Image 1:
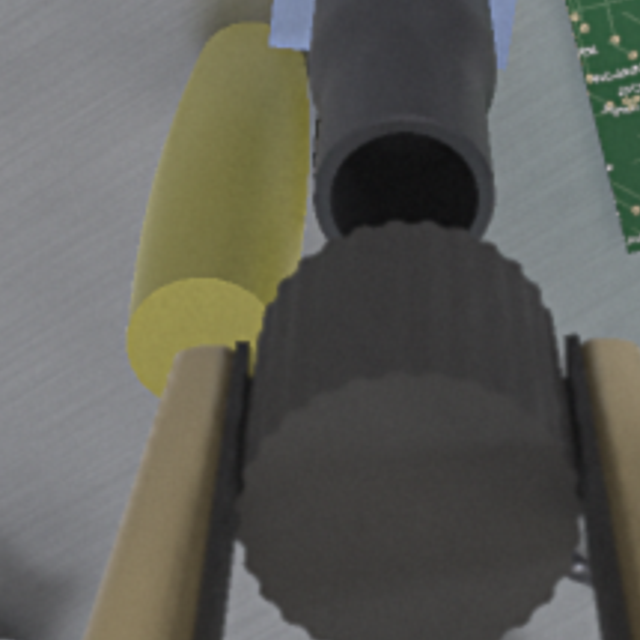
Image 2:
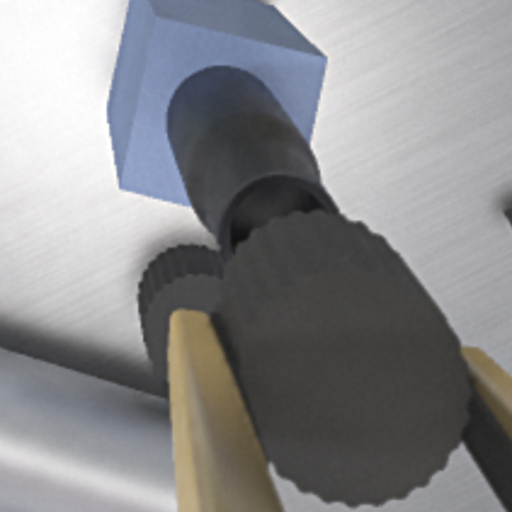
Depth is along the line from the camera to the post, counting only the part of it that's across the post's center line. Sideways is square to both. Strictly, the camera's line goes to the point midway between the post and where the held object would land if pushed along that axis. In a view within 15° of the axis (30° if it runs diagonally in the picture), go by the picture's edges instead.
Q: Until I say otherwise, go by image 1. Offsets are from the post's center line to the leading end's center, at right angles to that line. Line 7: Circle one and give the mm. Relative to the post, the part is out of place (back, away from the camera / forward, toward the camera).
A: Forward, toward the camera, 0.9 mm
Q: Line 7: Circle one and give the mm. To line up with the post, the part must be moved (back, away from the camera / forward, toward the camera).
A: Back, away from the camera, 0.9 mm
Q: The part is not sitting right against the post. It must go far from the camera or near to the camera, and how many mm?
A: Far from the camera, by 0.9 mm.
